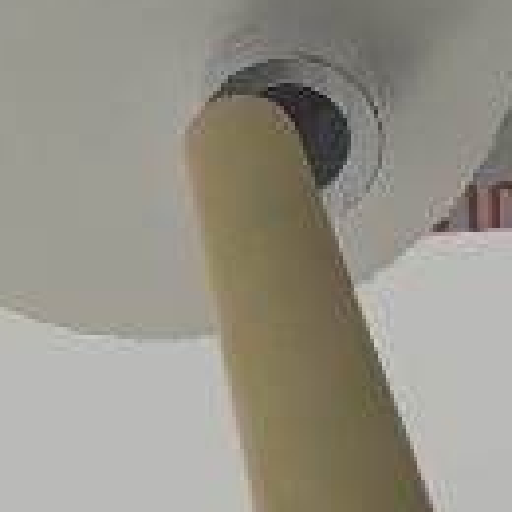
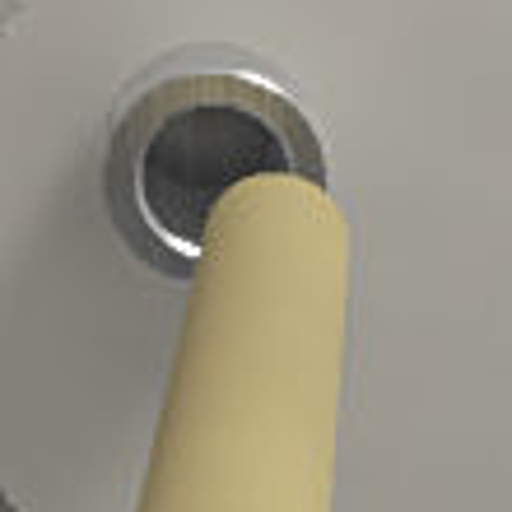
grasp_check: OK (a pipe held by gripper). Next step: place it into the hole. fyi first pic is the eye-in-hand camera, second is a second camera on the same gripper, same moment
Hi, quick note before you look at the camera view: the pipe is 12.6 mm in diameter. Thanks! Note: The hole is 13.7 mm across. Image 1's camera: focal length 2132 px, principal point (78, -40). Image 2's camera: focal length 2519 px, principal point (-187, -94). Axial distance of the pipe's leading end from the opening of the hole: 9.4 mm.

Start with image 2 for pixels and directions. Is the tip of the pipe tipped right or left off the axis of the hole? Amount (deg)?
7° right
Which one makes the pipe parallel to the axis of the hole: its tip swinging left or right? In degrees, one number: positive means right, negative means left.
-7
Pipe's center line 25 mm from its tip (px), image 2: (260, 342)
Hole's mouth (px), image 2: (215, 179)
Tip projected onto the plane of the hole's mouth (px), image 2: (269, 212)
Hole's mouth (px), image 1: (287, 143)
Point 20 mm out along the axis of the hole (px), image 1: (287, 221)
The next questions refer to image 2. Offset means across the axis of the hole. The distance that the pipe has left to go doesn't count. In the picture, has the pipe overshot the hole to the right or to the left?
It has overshot to the right.
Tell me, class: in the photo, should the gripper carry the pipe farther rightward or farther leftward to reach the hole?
It should carry it farther leftward.
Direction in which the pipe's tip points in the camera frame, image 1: [-0.03, -0.27, 0.96]
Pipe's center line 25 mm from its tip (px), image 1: (267, 246)
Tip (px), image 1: (240, 151)
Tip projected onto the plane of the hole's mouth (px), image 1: (242, 117)
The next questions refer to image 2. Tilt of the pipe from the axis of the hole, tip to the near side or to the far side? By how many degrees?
1° to the near side
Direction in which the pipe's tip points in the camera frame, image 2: [0.23, -0.19, 0.95]
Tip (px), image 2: (276, 241)
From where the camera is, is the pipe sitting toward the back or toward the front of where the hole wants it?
back
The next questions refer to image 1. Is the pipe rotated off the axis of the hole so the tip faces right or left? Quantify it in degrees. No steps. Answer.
7° left
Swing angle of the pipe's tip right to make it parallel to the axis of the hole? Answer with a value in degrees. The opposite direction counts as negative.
7
